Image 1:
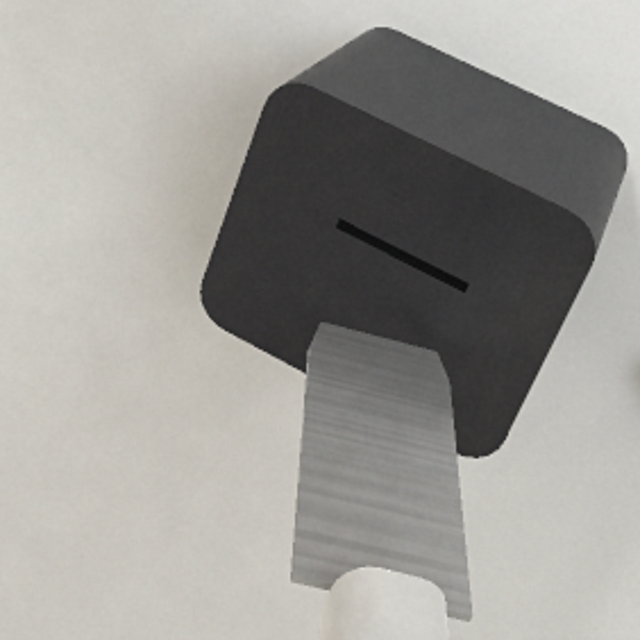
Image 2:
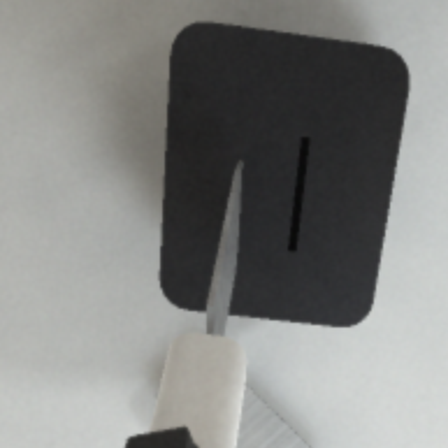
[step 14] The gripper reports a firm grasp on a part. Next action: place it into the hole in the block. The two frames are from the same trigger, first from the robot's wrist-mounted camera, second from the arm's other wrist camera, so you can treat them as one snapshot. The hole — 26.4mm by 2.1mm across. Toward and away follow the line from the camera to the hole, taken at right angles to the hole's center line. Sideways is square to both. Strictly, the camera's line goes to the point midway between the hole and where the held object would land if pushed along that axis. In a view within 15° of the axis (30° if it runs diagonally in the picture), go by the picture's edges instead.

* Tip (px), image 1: [378, 338]
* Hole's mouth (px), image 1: [401, 255]
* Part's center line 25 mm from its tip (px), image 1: [380, 435]
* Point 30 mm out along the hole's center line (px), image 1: [344, 330]
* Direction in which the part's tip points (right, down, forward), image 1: [-0.02, -0.42, 0.91]
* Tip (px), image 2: [238, 205]
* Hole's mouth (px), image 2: [298, 196]
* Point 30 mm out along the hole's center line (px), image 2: [302, 220]
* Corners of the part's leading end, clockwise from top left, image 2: [239, 161], [242, 162], [238, 244], [235, 244]
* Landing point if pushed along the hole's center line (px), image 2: [239, 200]
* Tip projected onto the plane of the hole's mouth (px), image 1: [388, 324]
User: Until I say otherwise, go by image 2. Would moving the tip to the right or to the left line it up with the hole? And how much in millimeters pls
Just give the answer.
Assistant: 14 mm right
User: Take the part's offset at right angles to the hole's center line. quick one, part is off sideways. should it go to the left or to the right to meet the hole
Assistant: to the right
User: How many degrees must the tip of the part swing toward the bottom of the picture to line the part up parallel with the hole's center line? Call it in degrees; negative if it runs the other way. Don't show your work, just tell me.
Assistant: 20.3
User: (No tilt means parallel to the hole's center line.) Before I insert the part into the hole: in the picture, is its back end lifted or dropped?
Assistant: Dropped
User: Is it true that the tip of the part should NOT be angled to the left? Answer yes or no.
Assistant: no
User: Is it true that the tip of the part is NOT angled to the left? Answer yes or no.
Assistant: yes
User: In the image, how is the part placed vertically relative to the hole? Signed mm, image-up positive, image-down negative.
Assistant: -1 mm
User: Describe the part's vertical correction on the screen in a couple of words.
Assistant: Move it up
